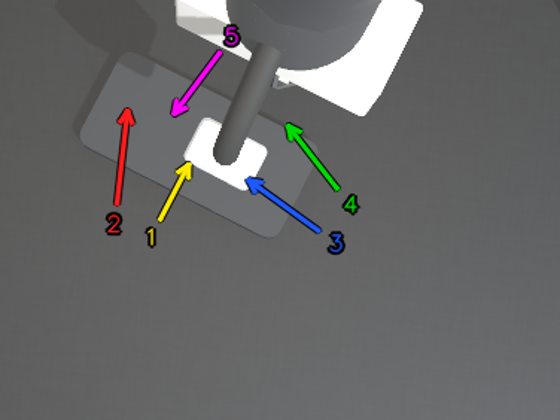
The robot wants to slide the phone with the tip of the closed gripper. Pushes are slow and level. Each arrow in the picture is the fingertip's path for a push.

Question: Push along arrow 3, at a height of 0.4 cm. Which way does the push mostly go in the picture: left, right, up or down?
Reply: left

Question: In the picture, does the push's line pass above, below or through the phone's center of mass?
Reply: Through it

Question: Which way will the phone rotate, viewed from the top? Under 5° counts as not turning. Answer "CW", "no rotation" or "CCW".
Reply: no rotation
